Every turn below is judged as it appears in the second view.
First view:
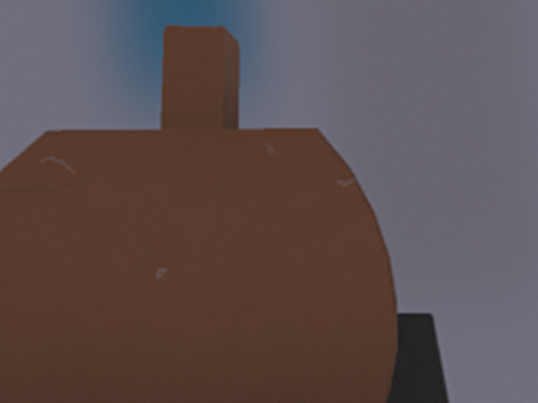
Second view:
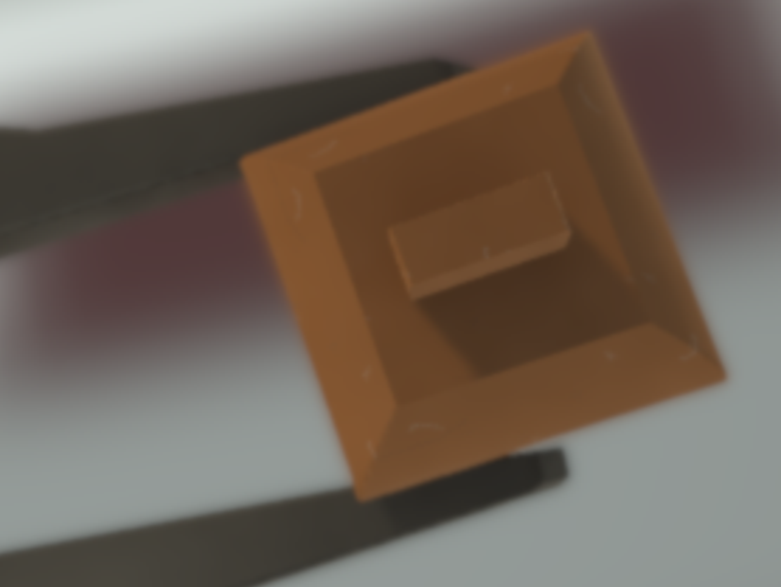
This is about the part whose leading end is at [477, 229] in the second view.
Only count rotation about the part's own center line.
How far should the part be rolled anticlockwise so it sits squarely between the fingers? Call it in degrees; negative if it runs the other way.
-8
